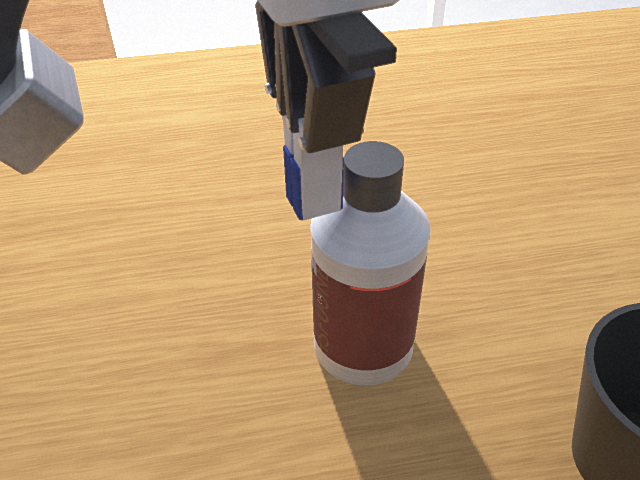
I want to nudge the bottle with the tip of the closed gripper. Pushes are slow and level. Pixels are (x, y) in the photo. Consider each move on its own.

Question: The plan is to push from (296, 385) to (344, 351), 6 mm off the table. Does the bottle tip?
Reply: No.

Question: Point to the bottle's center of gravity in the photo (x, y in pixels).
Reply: (367, 279)

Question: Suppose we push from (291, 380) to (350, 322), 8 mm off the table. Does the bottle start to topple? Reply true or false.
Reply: false
